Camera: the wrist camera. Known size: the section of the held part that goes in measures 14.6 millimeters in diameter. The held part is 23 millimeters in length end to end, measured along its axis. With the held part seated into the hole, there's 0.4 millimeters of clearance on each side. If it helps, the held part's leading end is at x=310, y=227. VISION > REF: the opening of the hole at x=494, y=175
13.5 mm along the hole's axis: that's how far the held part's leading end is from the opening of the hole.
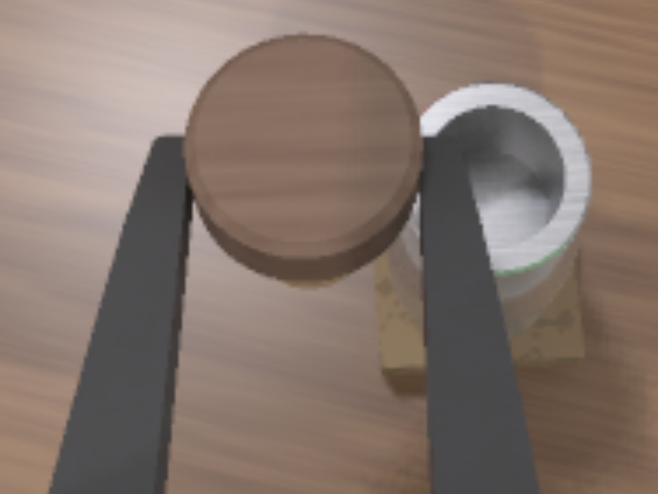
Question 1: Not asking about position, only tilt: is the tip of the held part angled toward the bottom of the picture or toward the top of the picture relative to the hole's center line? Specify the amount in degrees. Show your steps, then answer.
Tip at x=310, y=227
20 mm back along its center line: x=304, y=152
If it were straight, that would be at x=294, y=189
The difference has a component of 37.7 px toward the top of the picture
At about 11.53 px/mm, that's 37.7 / 11.53 = 3.3 mm
Its top leans asin(3.3 / 20) = 9° that way, so its tip points toward the bottom of the picture
=> Down, 9 degrees

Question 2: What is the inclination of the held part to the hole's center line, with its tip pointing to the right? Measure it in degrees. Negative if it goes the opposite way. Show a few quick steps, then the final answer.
Tip at x=310, y=227
20 mm back along its center line: x=304, y=152
If it were straight, that would be at x=294, y=189
The difference has a component of 9.4 px to the right
At about 11.58 px/mm, that's 9.4 / 11.58 = 0.8 mm
Its top leans asin(0.8 / 20) = 2° that way, so its tip points to the left
=> -2

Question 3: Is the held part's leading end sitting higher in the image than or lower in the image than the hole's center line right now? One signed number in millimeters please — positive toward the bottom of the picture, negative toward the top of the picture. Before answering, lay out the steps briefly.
Tip at x=310, y=227, hole at x=494, y=175
Gap along the axis ≈ 13.5 mm
Pushed straight in, it lands at x=318, y=248
Its miss has a component of 71.7 px toward the bottom of the picture
Scale that way ≈ 9.32 px/mm
Offset = 71.7 / 9.32 = 7.7 mm
=> +7.7

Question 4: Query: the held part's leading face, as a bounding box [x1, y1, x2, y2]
[248, 169, 372, 288]

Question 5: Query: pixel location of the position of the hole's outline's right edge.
x=565, y=174

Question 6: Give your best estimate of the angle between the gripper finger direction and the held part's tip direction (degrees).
73 degrees

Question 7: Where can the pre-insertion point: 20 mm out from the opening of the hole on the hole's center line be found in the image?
x=504, y=133

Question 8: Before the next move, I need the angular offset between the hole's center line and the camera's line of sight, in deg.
12 degrees

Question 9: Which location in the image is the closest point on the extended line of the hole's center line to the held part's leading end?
x=500, y=148

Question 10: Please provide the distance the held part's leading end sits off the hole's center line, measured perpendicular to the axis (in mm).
20.5 mm
